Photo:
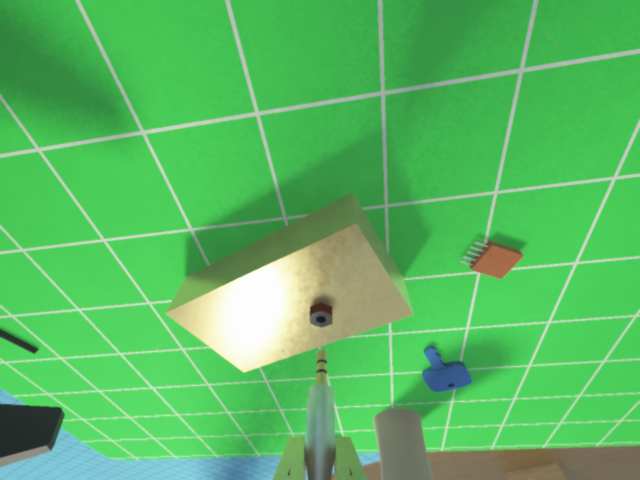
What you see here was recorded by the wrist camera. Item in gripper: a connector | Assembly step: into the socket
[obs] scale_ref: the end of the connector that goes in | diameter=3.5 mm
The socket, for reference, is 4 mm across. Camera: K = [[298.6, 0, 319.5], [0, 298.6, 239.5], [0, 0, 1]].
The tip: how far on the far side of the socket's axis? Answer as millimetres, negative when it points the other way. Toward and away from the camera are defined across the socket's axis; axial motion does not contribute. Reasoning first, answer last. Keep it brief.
Tip at [322, 351], socket at [321, 319]
Gap along the axis ≈ 11.6 mm
Pushed straight in, it lands at [322, 324]
Its miss has a component of 4.6 px away from the camera
Scale that way ≈ 1.7 px/mm
Offset = 4.6 / 1.7 = 2.7 mm
=> +2.7
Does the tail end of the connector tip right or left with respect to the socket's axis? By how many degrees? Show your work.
Tip at [322, 351]
30 mm back along its center line: [320, 450]
If it were straight, that would be at [320, 450]
The difference has a component of 0.0 px right
At about 3.7 px/mm, that's 0.0 / 3.7 = 0.0 mm
Its tail end leans asin(0.0 / 30) = 0° that way
=> 0 degrees
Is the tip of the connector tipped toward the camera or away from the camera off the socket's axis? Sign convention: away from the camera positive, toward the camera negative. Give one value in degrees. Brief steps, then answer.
If it were straight, the connector would be seen about 57° from end-on
It's seen about 57° from end-on
Its tail end leans 57 - 57 = 0°
=> 0
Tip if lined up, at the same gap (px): [320, 346]
